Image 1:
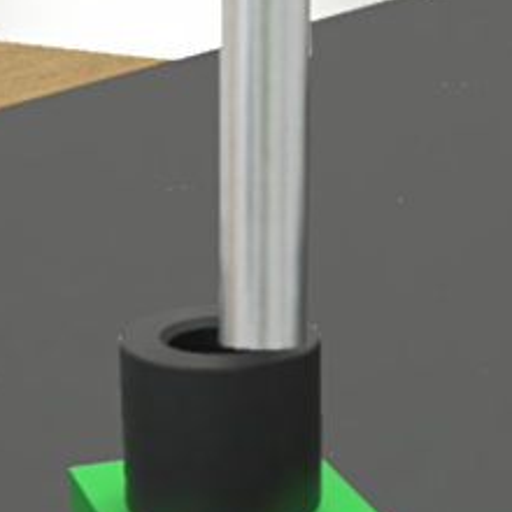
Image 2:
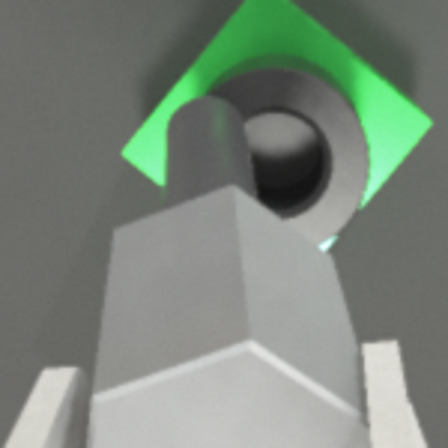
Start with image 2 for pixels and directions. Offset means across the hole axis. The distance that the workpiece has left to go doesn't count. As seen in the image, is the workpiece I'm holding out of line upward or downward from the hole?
upward
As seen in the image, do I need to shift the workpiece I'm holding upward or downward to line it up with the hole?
downward
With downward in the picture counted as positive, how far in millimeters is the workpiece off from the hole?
-5 mm
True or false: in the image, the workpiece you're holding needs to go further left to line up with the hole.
False
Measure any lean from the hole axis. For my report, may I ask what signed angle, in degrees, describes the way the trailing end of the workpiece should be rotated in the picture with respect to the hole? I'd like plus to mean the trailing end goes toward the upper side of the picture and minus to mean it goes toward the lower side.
+9.9°
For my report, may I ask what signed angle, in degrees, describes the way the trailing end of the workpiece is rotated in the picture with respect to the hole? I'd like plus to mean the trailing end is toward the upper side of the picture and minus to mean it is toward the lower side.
-9.9°
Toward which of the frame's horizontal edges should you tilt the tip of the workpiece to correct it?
Toward the bottom edge
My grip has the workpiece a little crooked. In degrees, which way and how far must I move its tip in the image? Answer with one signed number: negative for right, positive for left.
-4.9°
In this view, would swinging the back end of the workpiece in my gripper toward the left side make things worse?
No
